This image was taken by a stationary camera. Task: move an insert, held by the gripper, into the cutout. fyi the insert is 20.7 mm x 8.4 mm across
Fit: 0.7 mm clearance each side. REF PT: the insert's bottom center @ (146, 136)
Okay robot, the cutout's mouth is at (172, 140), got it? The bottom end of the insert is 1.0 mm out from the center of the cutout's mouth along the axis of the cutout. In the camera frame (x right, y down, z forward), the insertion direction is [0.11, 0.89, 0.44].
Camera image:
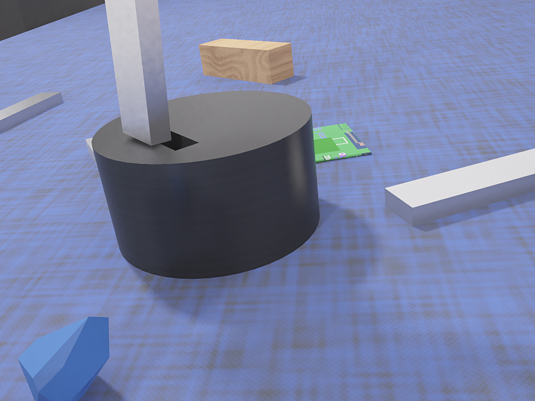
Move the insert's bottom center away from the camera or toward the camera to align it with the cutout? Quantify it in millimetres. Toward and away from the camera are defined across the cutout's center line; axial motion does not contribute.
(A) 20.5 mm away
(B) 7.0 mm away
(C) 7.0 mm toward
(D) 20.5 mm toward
C

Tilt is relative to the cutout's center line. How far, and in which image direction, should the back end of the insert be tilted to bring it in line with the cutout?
5° to the left

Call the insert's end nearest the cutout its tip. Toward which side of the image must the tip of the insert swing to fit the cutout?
Right

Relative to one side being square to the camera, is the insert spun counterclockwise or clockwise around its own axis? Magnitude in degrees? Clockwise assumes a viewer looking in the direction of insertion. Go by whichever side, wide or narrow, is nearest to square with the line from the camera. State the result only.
Counterclockwise, 29 degrees

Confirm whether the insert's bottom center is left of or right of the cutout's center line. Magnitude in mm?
Left, 8.9 mm

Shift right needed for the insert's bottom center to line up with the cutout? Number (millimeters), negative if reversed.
8.9

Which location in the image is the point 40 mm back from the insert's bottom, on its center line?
(133, 24)

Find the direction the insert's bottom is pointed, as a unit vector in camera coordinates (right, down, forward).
[0.02, 0.90, 0.43]

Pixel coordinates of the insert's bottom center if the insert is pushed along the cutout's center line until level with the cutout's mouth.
(147, 138)
